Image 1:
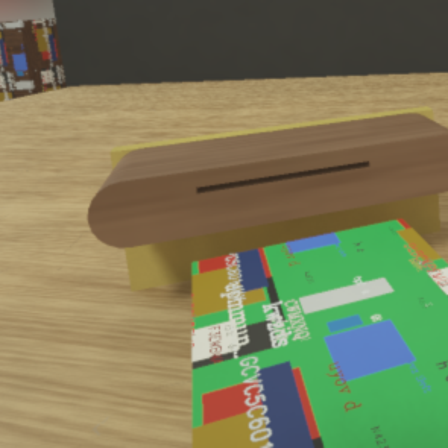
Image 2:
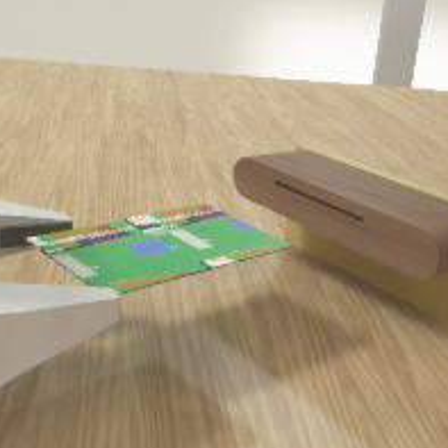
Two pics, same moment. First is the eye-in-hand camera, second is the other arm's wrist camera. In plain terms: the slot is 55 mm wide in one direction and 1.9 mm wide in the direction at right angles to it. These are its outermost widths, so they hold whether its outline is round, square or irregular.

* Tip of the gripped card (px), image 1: (303,240)
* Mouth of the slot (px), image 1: (286,176)
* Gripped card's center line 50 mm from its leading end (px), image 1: (356,349)
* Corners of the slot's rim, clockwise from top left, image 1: (197,187), (368,161), (368,166), (198,193)
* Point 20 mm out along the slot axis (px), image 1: (293,196)
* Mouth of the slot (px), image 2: (316,200)
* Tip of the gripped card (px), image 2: (246,224)
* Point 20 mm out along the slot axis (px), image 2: (283,205)
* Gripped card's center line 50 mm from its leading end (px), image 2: (148,246)
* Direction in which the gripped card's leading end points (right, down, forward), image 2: [0.75, -0.11, 0.65]
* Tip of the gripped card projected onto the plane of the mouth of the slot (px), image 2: (314,210)
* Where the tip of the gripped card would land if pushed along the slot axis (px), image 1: (287,192)
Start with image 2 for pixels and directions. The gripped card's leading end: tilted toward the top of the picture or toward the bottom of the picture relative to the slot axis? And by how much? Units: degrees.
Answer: Up, 1 degree
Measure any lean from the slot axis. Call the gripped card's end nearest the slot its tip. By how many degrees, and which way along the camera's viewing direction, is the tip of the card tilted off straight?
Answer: 3° away from the camera
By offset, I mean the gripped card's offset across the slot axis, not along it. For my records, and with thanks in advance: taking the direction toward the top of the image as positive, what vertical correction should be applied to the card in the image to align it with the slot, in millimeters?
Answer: +4.6 mm
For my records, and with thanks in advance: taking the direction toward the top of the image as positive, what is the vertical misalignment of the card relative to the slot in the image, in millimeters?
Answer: -4.6 mm
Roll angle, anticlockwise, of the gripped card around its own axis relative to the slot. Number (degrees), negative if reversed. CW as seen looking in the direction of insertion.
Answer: 0
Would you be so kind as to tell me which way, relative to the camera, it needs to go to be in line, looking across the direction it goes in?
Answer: Toward the camera
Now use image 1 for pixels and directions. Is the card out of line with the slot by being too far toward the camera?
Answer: No
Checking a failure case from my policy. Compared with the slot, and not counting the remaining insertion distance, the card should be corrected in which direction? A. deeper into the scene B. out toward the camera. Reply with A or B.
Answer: B
